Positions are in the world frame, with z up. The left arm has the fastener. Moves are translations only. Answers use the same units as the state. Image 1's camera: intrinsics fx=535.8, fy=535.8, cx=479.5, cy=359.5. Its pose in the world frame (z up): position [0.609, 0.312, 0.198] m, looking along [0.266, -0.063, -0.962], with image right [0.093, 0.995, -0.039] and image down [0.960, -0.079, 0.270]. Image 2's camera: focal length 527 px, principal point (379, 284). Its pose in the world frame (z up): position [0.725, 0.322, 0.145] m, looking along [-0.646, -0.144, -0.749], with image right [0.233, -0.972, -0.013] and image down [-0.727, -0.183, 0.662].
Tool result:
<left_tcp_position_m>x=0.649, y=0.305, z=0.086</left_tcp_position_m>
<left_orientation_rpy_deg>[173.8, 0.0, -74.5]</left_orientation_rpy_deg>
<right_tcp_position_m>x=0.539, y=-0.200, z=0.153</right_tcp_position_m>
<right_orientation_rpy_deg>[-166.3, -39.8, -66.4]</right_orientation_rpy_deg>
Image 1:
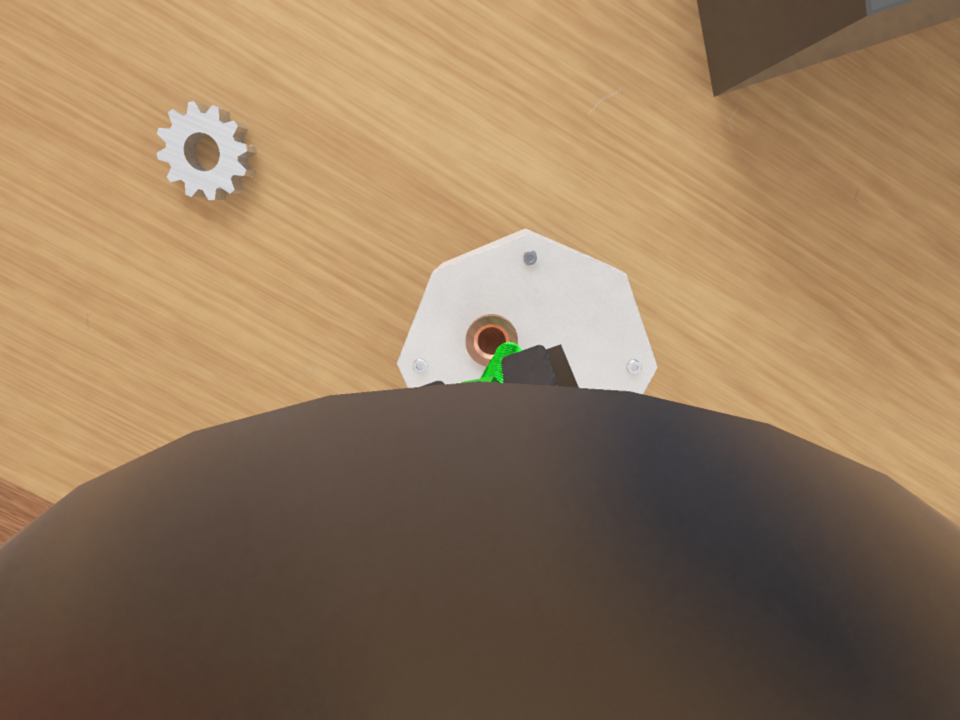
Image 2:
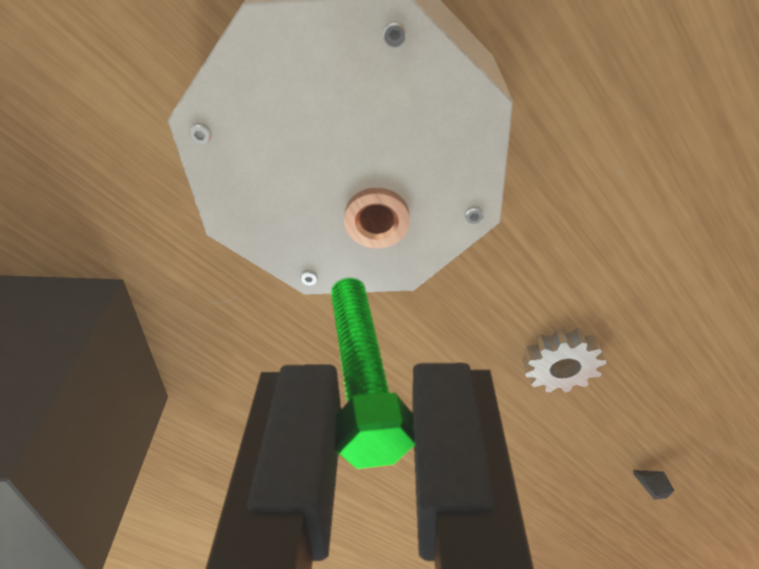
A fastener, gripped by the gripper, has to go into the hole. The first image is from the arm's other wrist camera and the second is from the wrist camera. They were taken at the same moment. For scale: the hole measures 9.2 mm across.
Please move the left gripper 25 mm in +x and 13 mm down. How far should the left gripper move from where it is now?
x=0.025, y=0.000, z=-0.013
